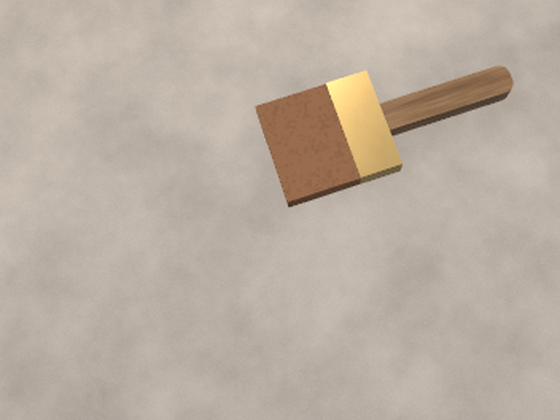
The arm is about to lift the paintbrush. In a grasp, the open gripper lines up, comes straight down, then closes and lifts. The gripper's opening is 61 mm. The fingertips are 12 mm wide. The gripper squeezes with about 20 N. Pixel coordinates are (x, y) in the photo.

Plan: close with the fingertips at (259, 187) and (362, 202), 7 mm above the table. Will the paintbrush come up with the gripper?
No
